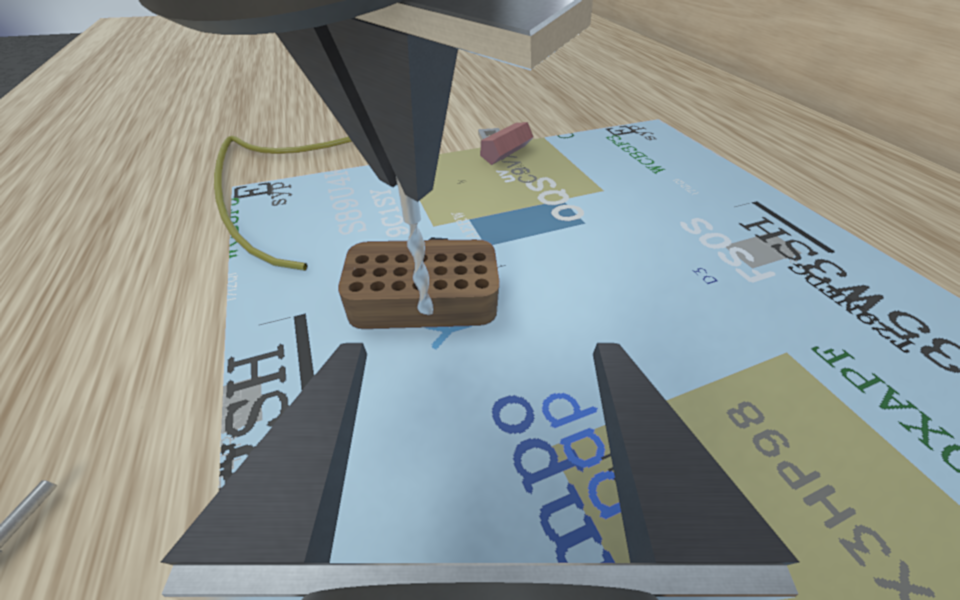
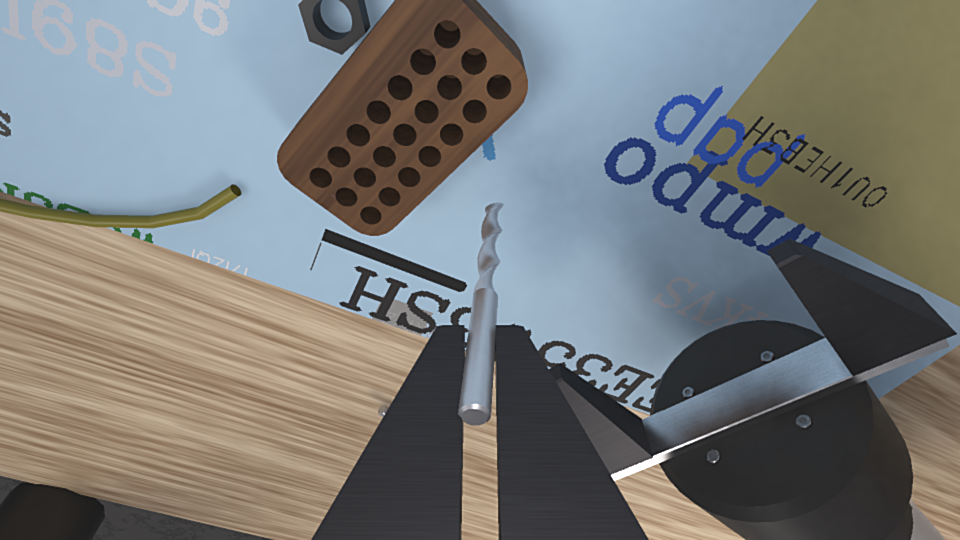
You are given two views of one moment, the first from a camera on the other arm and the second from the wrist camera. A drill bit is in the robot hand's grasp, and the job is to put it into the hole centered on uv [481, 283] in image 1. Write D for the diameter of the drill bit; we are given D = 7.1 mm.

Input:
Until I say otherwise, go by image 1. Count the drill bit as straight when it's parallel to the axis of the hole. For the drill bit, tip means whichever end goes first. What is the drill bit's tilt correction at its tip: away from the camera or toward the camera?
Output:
The tip needs 3.5° away from the camera.

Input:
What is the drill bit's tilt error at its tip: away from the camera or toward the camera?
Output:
The tip is off by 3.5° toward the camera.

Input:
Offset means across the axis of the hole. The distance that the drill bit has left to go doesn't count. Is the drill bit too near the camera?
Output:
Yes

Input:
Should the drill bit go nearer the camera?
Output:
No
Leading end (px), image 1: (425, 311)
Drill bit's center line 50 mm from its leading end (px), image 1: (412, 221)
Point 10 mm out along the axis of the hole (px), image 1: (482, 269)
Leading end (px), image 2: (494, 207)
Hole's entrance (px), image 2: (499, 87)
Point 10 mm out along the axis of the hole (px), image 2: (499, 97)
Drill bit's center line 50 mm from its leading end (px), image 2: (485, 295)
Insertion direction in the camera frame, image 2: [0.00, -0.61, 0.80]
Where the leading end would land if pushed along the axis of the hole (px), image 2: (493, 195)
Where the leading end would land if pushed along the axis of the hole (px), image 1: (427, 322)
